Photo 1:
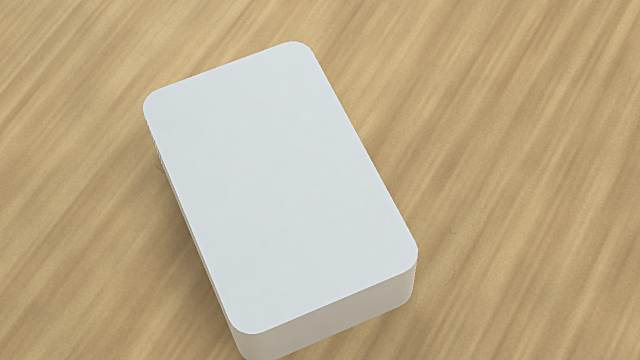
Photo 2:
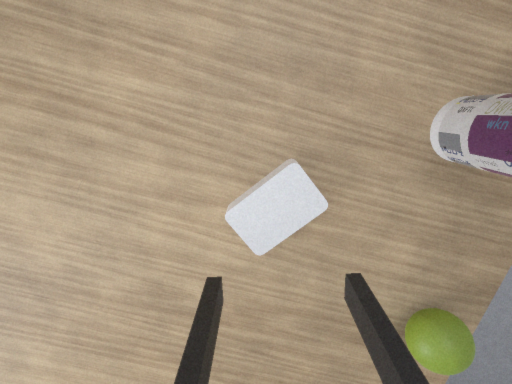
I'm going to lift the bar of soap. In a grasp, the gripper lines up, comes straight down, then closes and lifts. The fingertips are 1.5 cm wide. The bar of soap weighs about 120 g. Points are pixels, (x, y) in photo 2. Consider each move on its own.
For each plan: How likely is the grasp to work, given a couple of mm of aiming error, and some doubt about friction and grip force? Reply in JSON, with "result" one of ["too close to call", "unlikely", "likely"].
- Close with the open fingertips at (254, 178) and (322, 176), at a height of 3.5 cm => {"result": "unlikely"}
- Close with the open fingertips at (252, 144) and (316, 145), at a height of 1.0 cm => {"result": "unlikely"}
